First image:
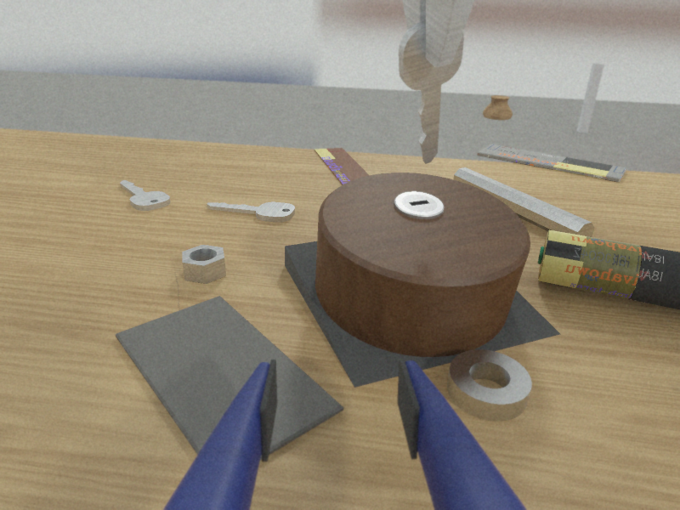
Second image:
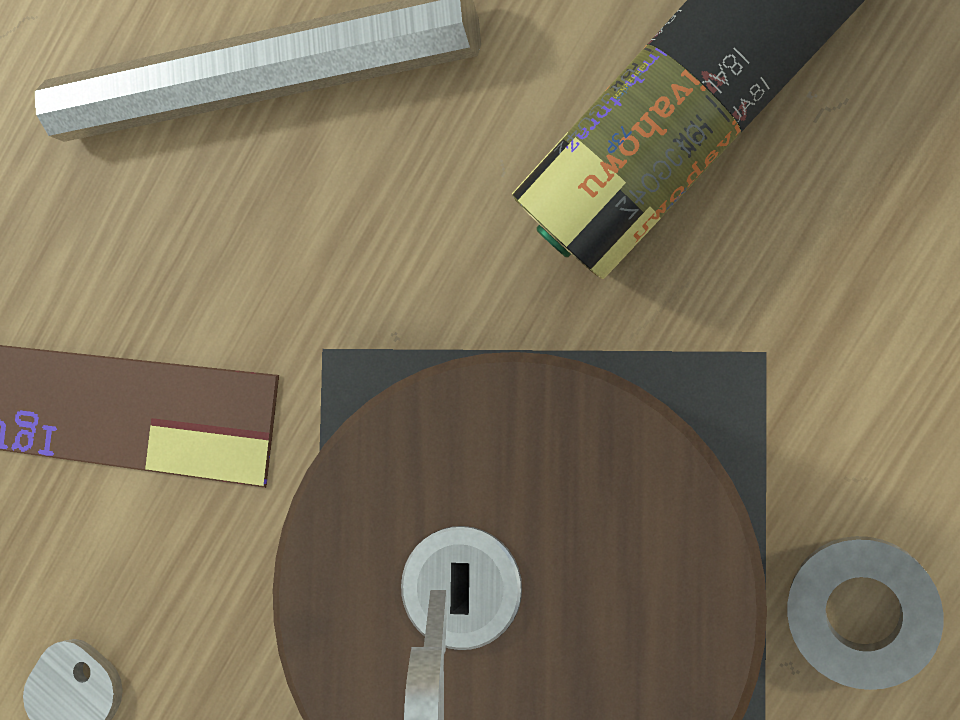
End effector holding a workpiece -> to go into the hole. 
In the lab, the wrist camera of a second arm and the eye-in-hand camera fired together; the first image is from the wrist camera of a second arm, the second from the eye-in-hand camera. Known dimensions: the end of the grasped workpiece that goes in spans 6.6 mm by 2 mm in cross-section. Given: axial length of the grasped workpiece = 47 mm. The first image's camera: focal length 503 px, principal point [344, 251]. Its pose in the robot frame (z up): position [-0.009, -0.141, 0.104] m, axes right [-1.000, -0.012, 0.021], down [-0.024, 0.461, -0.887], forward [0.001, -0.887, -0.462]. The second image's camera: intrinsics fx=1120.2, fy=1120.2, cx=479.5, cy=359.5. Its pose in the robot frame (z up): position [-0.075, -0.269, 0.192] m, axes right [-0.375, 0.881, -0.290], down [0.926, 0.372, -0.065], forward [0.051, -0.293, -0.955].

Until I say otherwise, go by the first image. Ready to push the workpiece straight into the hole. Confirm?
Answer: No. Tilt the workpiece's rear end 6 degrees right and 15 degrees away from the camera, pivoting on its tip. Then push it straight in.
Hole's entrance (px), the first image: [419, 203]
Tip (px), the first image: [426, 161]
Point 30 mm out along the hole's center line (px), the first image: [433, 120]
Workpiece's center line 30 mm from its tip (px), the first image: [430, 79]
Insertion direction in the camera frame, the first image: [-0.07, 0.82, 0.57]
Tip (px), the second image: [439, 605]
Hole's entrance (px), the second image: [459, 588]
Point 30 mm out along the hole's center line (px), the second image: [413, 623]
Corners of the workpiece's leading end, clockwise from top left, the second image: [431, 598], [447, 598], [447, 613], [431, 613]
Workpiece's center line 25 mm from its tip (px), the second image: [430, 695]
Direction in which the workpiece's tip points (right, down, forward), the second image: [0.00, -0.17, 0.99]
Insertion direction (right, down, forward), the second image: [0.16, 0.06, 0.98]
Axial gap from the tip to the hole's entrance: 16 mm
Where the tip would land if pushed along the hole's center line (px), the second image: [461, 588]
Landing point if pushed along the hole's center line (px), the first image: [419, 203]
